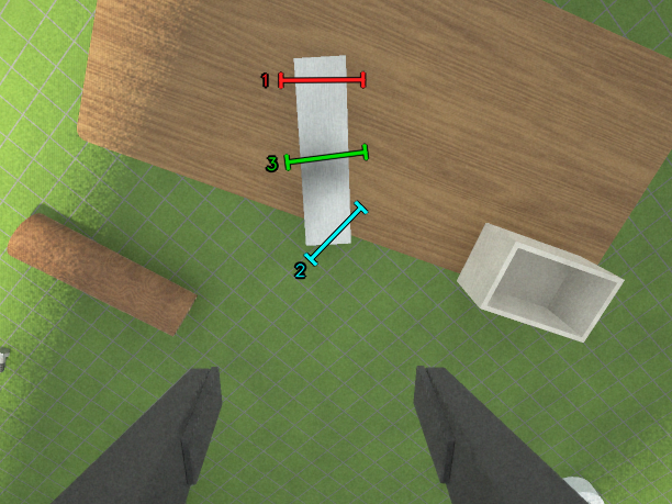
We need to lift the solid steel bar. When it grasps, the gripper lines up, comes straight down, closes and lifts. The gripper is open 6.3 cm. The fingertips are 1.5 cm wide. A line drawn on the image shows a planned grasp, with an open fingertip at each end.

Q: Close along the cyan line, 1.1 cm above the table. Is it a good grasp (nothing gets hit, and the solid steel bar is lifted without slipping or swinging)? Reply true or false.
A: false
